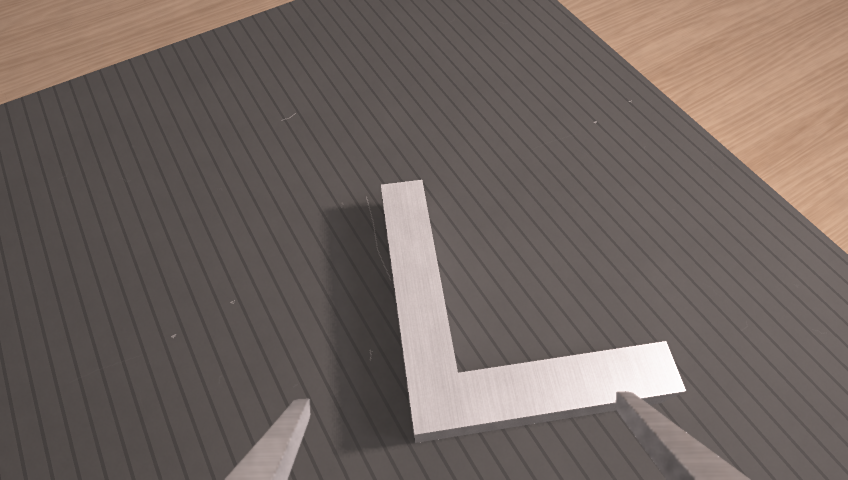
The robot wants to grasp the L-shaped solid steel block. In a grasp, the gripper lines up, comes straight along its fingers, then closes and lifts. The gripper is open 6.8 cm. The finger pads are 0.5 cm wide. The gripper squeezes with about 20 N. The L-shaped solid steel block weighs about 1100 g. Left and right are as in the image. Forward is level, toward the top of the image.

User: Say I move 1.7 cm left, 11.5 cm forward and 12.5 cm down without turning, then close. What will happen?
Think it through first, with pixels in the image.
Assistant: Open fingertips: (346, 234) and (469, 232)
Their height above the table: 1.3 cm
Way in: clear.
The fingers overlap it by 1.9 cm from their tips.
Width at the pads: 2.4 cm
Once gripped, the pads press on it about 10° from head-on.
Weight: about 1100 g
Center of mass: (478, 336)
That's more twist than the pads can resist.
Answer: It swings in the fingers, since they grip too far from its center of mass.

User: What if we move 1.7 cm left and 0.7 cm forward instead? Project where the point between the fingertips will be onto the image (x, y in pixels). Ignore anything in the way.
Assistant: (386, 372)

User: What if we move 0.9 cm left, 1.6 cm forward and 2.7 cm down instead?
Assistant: (421, 363)

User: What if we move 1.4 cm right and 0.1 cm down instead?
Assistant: (524, 404)

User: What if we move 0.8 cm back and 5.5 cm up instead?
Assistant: (501, 380)

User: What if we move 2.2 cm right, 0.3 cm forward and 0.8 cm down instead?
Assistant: (552, 395)

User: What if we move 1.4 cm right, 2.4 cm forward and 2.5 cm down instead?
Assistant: (500, 334)
